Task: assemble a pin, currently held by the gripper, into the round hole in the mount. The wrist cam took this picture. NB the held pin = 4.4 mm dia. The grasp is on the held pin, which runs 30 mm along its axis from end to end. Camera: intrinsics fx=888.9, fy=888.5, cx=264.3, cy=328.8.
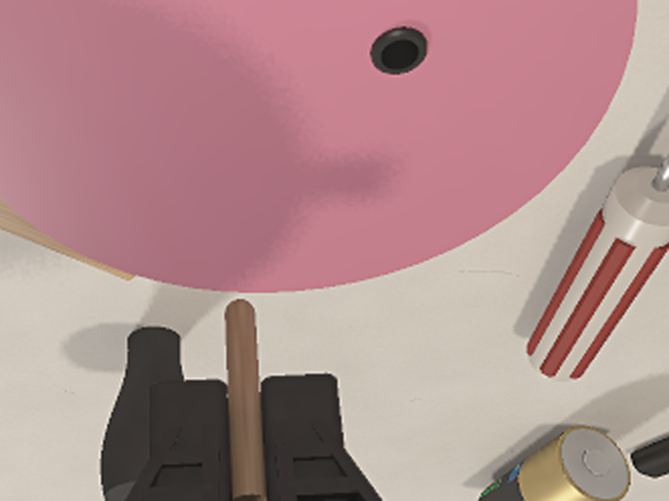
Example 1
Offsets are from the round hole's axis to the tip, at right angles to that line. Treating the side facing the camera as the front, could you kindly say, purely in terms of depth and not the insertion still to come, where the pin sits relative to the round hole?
Behind it
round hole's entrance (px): [399, 55]
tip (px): [239, 301]
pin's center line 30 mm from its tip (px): [249, 497]
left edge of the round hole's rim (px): [380, 57]
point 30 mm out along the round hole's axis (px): [434, 228]
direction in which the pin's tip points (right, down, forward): [-0.06, -0.85, 0.52]
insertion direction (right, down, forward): [-0.06, -0.85, 0.52]
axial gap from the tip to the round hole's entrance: 23.4 mm
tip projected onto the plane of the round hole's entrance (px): [233, 178]
